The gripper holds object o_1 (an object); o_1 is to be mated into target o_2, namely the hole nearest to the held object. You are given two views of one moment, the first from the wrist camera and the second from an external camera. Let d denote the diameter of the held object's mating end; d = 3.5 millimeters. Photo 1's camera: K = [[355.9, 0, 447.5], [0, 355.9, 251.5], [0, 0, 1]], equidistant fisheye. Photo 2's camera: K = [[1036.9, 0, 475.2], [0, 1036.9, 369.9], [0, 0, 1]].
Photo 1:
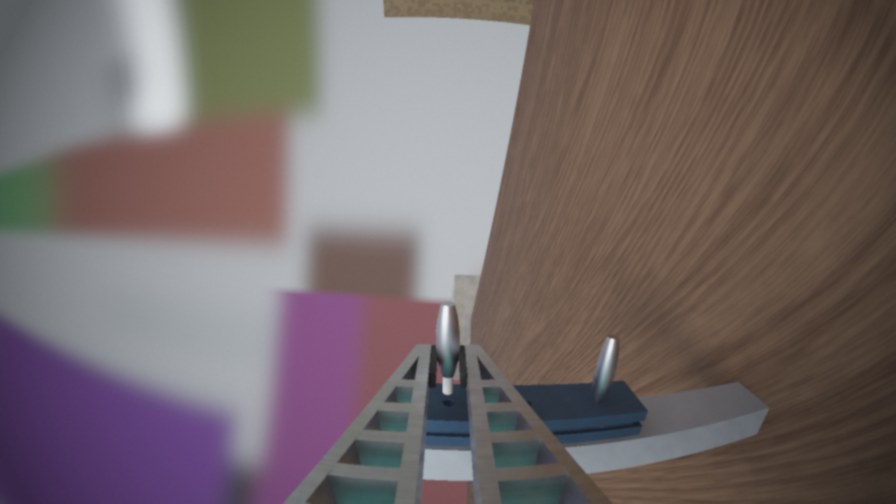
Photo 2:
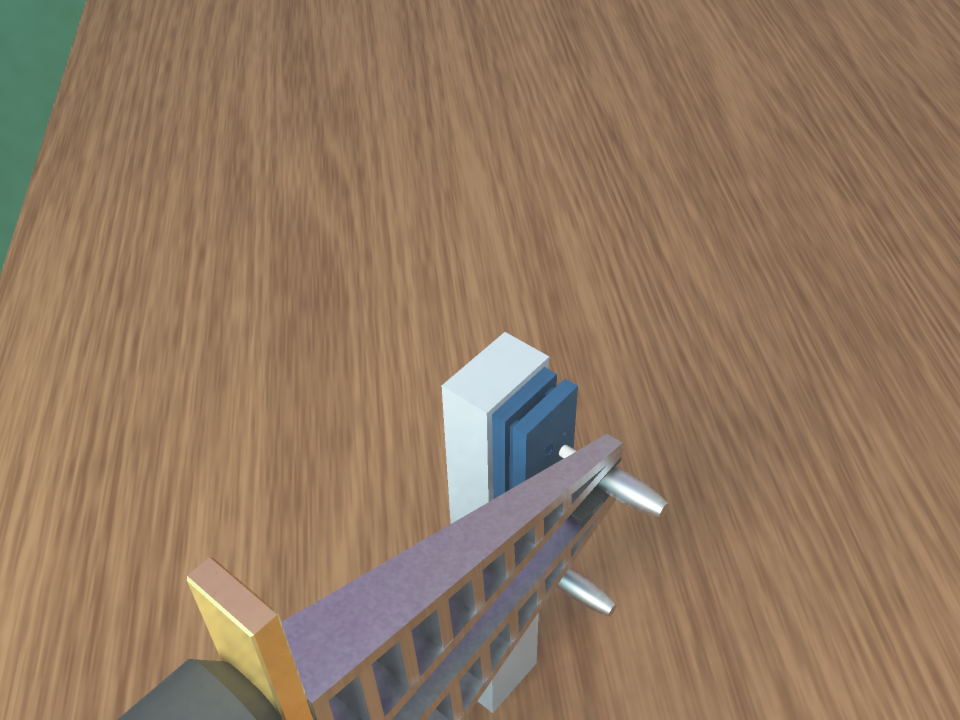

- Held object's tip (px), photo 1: (447, 391)
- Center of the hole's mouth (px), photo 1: (448, 402)
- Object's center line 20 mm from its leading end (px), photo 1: (447, 341)
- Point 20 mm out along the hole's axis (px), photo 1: (452, 353)
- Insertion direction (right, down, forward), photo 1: [-0.05, 0.98, 0.21]
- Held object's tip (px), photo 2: (562, 450)
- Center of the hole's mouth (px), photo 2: (548, 450)
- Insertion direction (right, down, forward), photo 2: [-0.76, -0.45, 0.46]
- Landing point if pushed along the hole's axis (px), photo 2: (553, 444)
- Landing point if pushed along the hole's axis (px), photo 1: (447, 398)
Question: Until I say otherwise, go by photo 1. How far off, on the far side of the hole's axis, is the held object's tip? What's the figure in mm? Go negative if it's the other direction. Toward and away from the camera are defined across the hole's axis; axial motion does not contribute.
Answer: 2.4
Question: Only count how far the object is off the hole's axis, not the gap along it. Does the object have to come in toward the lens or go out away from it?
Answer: in
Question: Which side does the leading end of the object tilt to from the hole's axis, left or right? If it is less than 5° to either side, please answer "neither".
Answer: neither
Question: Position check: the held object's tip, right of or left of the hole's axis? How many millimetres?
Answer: 0.5 mm left
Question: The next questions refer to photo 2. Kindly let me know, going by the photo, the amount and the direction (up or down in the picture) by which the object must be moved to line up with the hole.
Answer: Down, 2.2 mm
